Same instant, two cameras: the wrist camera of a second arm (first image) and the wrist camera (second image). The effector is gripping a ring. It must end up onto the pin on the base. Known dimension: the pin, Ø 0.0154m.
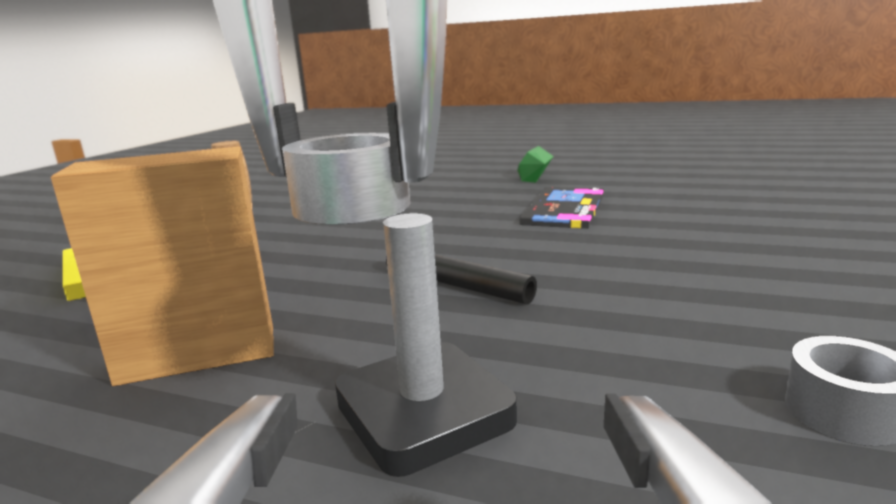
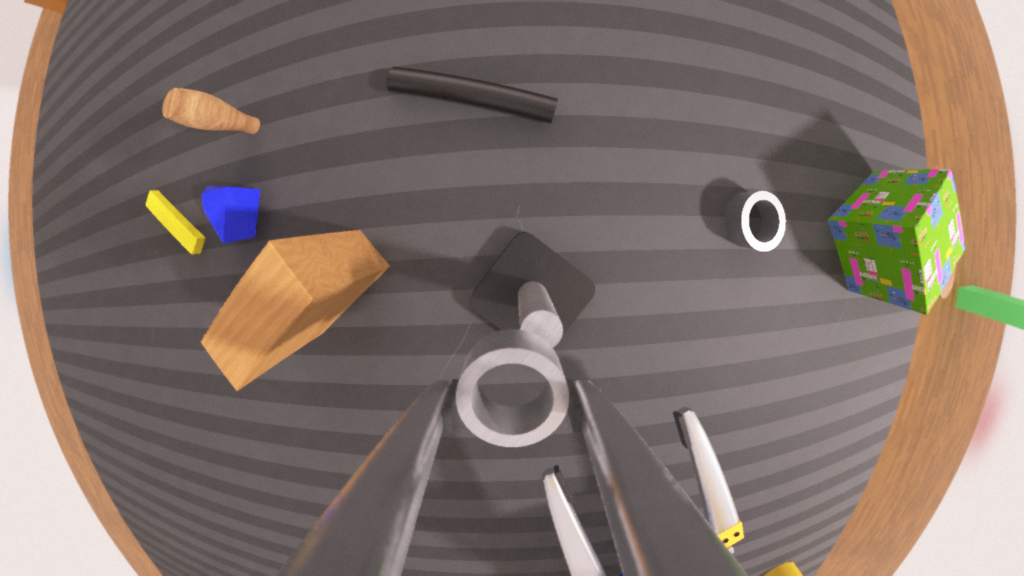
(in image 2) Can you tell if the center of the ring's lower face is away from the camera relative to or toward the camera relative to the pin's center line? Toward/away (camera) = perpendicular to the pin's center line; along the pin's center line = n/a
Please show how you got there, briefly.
Image 2: leading end at (512, 375), pin at (541, 331)
Image 1: leading end at (352, 207), pin at (407, 220)
Let g be the gap along the axis, d the offset away from image 2's camera, and s the offset to the right in image 2
s ≈ -12.1 mm
In image 2 it looks 12.7 mm out along the axis: 0.31 g + 0.94 d + 0.14 s = 12.7
In image 1 it looks 5.2 mm out along the axis: 0.96 g - 0.26 d - 0.11 s = 5.2
Solving: g = 7.5 mm, d = 12.8 mm
So: Away

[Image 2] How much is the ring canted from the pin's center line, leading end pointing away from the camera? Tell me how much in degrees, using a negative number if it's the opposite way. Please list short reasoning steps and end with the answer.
Leading end at (512, 375)
10 mm back along its center line: (512, 388)
If it were straight, that would be at (512, 388)
The difference has a component of 0.0 px toward the camera
At about 2.71 px/mm, that's 0.0 / 2.71 = 0.0 mm
Its tail end leans asin(0.0 / 10) = 0° that way
So: 0
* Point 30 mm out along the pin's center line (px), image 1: (399, 124)
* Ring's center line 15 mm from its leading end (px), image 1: (346, 157)
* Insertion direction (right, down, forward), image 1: [0.06, 0.94, 0.34]
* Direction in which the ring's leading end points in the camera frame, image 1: [0.05, 0.94, 0.34]
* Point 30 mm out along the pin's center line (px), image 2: (549, 362)
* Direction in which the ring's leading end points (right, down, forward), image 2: [0.00, -0.19, 0.98]
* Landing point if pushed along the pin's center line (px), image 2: (512, 367)
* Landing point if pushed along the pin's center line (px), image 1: (355, 231)

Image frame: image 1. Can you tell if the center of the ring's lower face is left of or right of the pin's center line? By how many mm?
Left, 16.4 mm

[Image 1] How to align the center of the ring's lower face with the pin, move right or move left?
Right

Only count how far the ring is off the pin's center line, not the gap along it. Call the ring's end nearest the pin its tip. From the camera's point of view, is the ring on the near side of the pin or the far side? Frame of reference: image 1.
The near side.

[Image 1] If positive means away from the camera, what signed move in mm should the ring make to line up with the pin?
+6.6 mm
